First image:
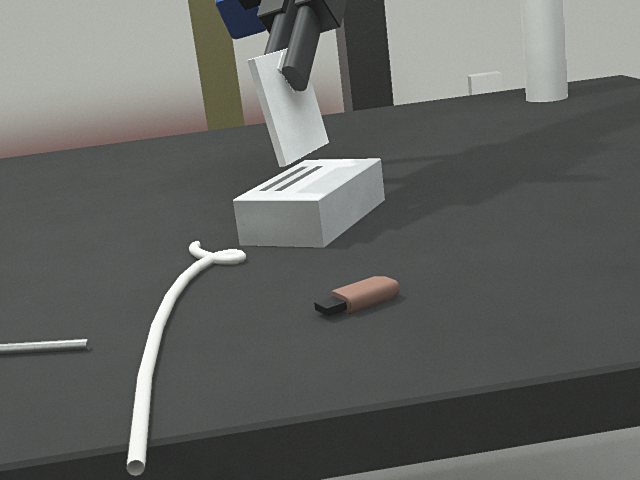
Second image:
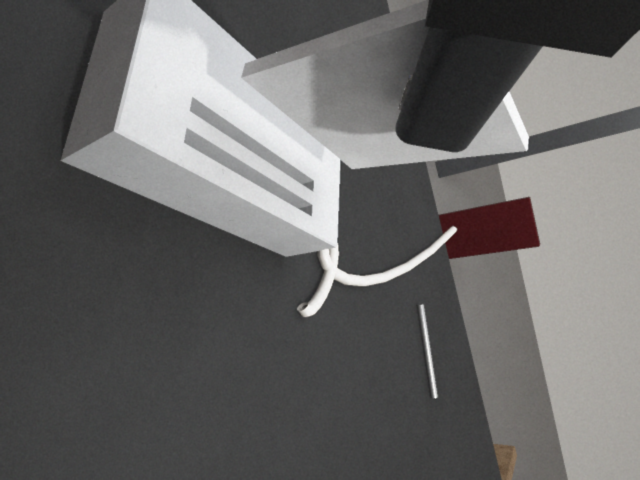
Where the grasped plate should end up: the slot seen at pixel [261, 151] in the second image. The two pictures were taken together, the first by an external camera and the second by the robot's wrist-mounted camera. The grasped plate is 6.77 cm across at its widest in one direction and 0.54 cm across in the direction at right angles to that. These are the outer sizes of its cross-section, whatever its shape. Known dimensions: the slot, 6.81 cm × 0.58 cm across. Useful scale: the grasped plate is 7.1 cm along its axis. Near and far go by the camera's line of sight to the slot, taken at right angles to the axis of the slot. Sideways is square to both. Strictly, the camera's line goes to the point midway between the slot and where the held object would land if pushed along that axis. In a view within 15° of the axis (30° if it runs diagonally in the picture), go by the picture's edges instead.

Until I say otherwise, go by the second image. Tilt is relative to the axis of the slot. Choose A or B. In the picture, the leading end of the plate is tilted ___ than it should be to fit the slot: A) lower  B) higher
B

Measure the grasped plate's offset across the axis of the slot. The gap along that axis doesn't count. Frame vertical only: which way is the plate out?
Toward the top

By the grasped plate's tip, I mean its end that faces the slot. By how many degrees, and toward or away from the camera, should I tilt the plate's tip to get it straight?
7 degrees, toward the camera.

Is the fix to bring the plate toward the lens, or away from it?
Toward the lens, 9.2 mm.

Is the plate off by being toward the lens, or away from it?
Away from the lens, 9.2 mm.

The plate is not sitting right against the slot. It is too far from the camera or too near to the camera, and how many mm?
Too far from the camera, by 9.2 mm.
